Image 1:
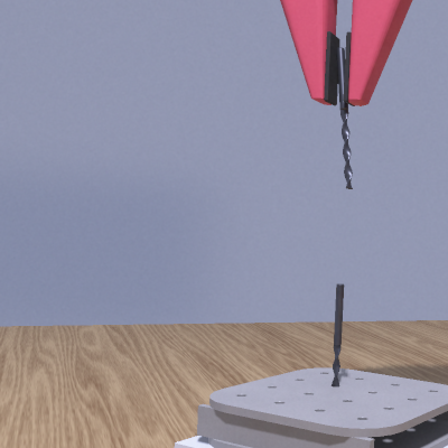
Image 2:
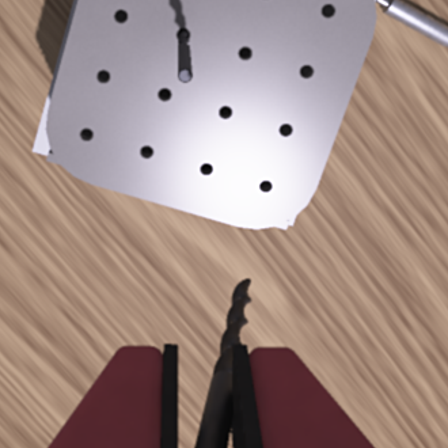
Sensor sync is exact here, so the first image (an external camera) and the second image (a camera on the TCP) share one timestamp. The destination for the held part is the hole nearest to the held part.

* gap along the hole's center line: 88 mm

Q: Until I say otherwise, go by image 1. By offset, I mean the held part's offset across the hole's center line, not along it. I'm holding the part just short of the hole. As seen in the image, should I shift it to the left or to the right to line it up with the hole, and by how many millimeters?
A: To the right, 4 mm

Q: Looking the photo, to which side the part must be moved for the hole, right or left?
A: Right

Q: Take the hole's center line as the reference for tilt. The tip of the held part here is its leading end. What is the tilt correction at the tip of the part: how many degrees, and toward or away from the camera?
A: 15° away from the camera

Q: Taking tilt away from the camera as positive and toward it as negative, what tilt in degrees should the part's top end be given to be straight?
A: -15°
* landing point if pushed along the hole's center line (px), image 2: (215, 120)
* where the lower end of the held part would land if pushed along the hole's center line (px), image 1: (339, 401)
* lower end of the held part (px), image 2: (244, 286)
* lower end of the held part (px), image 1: (349, 188)
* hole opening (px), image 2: (225, 112)
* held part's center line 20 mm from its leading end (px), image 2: (234, 335)
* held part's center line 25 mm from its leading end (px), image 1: (345, 130)
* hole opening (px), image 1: (347, 400)
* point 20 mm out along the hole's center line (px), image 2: (230, 135)
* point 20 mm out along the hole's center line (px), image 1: (350, 353)

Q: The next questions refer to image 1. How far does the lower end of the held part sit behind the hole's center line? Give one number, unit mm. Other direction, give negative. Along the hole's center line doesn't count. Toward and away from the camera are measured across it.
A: -2

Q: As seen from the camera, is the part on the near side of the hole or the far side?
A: near

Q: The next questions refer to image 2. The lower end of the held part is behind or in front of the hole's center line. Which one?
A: behind
